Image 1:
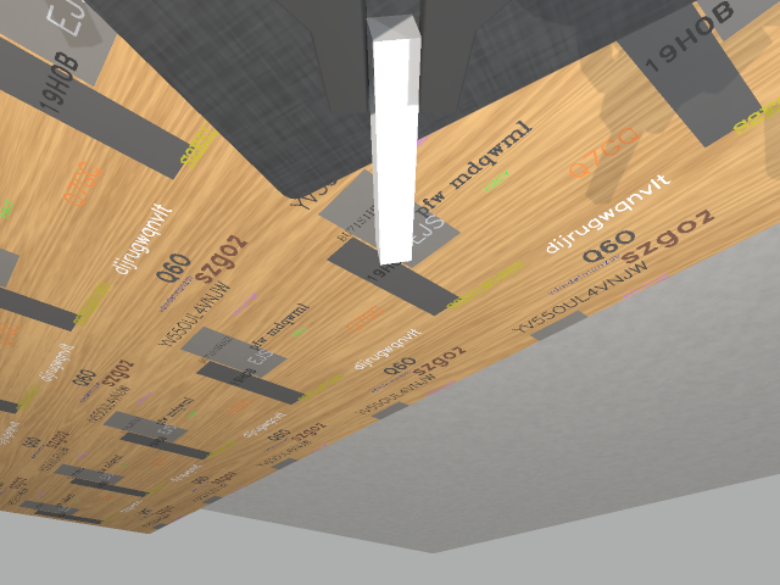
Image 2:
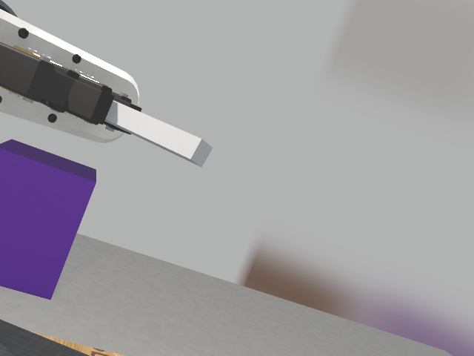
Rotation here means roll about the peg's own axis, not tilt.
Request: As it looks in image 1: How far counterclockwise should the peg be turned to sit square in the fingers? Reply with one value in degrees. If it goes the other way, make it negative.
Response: -10
